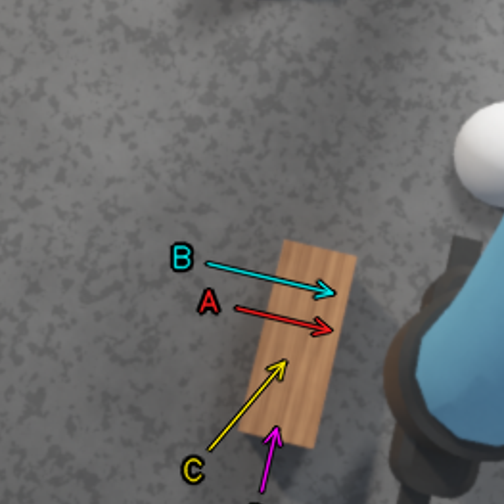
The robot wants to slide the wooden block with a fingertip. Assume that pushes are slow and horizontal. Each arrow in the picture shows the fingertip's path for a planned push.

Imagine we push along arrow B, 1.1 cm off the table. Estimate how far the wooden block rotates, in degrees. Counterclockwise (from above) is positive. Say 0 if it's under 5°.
-36
